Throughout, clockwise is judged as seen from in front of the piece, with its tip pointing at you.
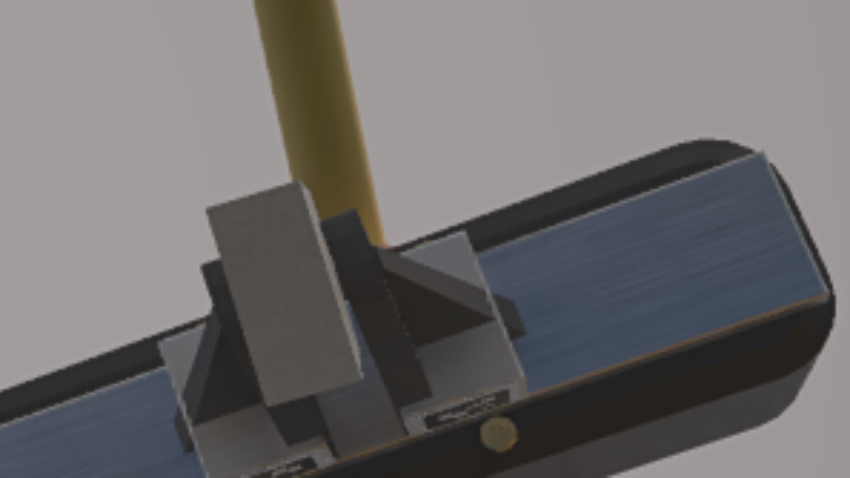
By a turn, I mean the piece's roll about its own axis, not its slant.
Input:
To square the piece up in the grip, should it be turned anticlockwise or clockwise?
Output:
anticlockwise
